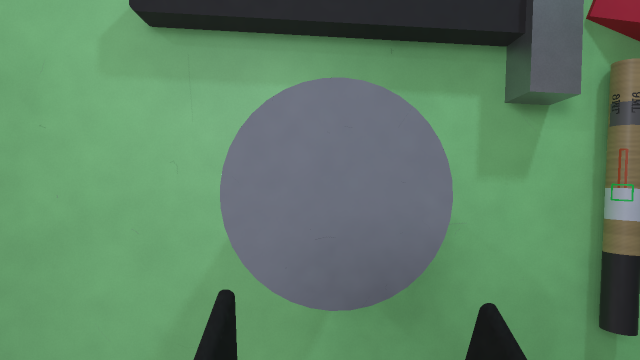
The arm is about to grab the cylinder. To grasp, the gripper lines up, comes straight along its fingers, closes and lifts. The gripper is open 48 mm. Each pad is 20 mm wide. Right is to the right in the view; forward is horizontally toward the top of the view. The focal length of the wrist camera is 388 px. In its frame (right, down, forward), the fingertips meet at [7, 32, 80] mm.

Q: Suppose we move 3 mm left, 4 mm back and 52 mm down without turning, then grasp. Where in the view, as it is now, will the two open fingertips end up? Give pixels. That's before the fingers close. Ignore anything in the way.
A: [256, 286] and [397, 293]

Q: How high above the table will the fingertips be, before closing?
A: 76 mm

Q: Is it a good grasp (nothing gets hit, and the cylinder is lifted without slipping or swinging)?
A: No.

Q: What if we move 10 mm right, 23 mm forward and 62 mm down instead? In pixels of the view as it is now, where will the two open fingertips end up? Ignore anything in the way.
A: [297, 204] and [427, 212]

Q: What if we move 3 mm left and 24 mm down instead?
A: [242, 295] and [421, 304]

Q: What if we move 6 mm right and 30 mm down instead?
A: [278, 289] and [447, 298]

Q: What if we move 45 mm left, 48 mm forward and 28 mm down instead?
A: [95, 119] and [268, 129]

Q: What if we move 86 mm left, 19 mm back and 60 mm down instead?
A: [27, 321] and [163, 328]

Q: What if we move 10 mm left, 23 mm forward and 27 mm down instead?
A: [221, 209] and [395, 219]
